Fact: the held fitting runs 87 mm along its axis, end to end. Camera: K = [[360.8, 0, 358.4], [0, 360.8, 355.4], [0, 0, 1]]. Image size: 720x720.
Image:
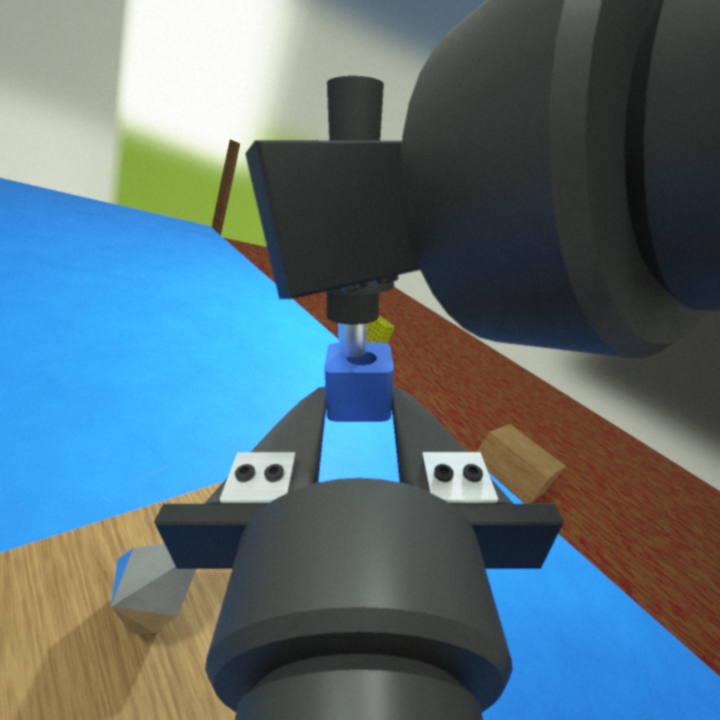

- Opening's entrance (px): [361, 357]
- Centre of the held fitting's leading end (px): [352, 352]
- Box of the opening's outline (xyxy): [346, 351, 377, 365]
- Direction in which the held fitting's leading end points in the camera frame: [-0.02, 0.91, 0.42]
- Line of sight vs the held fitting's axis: 66°
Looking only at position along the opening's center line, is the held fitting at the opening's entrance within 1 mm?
Yes
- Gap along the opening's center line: 0.5 mm
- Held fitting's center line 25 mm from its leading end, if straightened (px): [351, 291]
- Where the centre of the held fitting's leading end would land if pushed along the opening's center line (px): [352, 353]
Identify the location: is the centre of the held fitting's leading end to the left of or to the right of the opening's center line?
Left
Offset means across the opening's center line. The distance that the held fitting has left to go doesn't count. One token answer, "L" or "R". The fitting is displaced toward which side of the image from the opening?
L
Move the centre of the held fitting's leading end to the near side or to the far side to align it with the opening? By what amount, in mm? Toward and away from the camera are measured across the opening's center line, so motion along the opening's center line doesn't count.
3.9 mm to the near side
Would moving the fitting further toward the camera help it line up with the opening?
Yes
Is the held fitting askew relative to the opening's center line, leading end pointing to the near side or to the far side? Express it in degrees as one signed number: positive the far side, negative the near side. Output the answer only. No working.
-3
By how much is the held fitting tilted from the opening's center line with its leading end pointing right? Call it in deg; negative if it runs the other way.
-1
